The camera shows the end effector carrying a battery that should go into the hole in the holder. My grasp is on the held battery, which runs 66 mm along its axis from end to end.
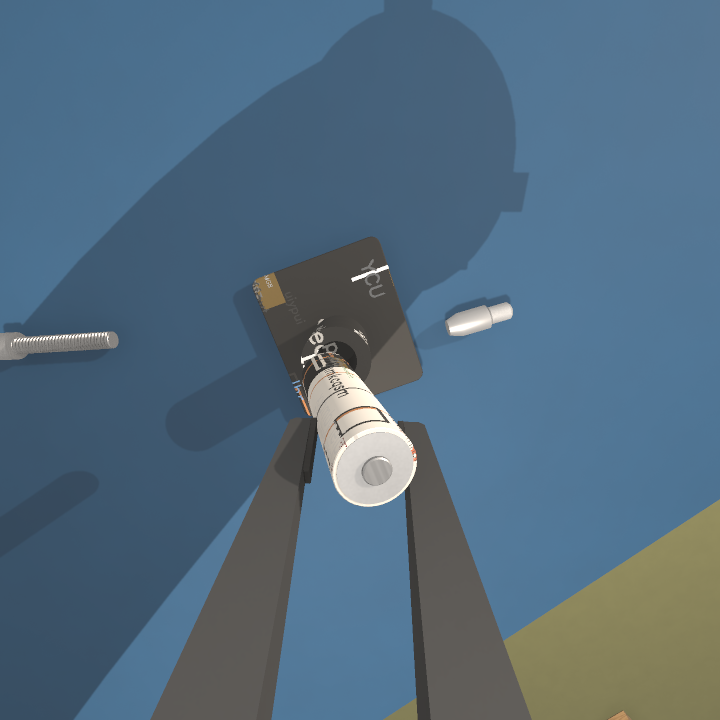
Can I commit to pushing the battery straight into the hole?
No. Tilt the battery's rear end 13 deg to the left, pivoting on its tip. Move the battery 1.9 mm to the right and 3.7 mm toward the bottom of the picture. Then slide it straight in.
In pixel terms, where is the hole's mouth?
(336, 361)
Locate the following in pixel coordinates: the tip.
(326, 376)
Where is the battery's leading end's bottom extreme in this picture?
(327, 399)
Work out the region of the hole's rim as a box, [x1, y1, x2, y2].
[315, 341, 357, 381]
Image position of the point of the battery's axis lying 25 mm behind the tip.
(339, 400)
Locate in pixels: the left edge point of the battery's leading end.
(301, 377)
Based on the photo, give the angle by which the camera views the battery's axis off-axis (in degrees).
20
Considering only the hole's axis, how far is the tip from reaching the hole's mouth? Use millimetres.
Unclear when looking along the axis: probably 31 to 49 mm. A look from the side would settle it.
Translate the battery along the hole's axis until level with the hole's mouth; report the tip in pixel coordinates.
(332, 353)
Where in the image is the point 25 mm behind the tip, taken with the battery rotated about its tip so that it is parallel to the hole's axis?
(320, 399)
